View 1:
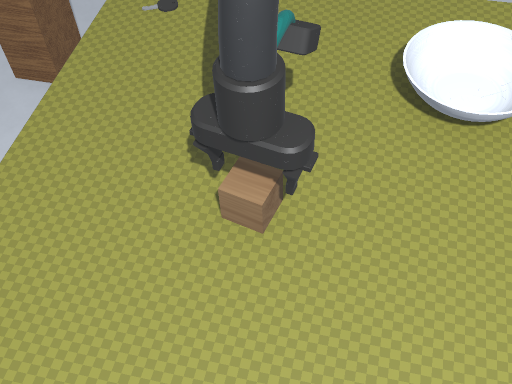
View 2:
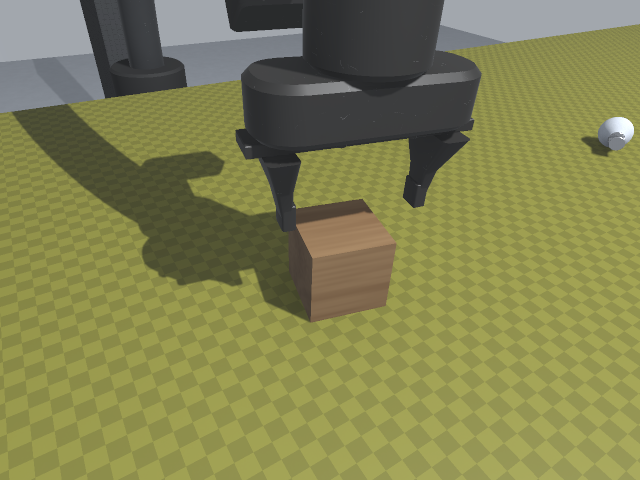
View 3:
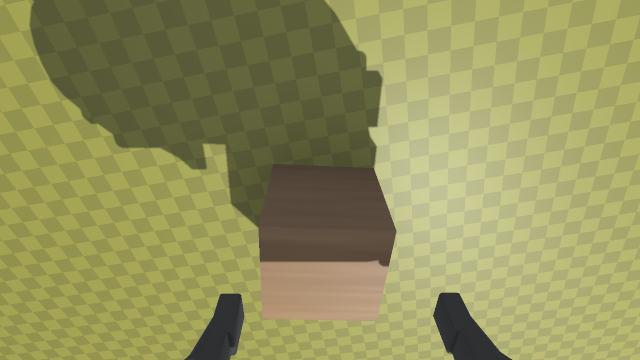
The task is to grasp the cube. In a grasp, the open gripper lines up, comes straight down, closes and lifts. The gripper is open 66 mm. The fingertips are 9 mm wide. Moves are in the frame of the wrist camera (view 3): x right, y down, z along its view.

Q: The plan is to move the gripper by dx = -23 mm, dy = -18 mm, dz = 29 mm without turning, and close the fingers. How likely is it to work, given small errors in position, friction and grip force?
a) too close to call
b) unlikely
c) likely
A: b

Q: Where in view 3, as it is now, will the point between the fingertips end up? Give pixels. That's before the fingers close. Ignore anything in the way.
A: [282, 237]

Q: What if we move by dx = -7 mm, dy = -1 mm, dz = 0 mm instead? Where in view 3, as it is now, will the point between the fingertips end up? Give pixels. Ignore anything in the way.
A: [320, 300]

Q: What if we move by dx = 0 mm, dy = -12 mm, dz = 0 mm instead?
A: [340, 270]

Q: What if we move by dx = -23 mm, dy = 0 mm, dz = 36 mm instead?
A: [283, 273]

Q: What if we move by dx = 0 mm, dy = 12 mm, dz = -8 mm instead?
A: [340, 353]

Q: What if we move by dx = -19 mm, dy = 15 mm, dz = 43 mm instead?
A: [294, 302]

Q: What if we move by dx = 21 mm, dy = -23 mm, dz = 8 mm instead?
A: [395, 233]

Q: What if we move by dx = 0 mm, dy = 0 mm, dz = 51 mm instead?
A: [333, 265]

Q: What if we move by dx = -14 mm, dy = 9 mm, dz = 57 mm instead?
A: [306, 280]
